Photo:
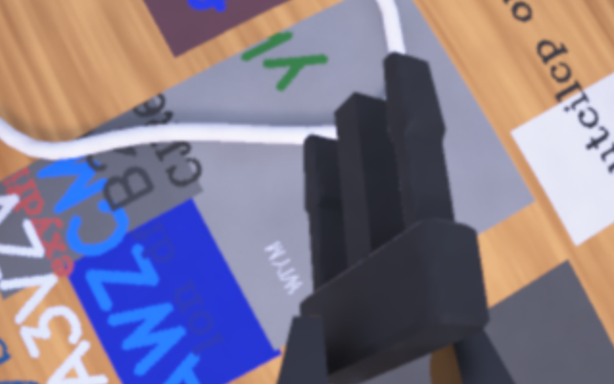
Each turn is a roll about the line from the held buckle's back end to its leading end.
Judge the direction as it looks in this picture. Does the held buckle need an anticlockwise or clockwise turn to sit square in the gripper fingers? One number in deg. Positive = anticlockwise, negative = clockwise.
27
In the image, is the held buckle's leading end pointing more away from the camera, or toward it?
away
